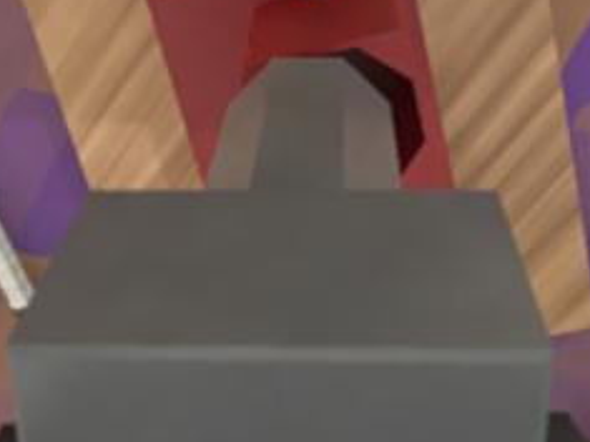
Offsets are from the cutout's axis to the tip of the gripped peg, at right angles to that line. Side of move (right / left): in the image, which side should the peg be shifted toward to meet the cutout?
Right
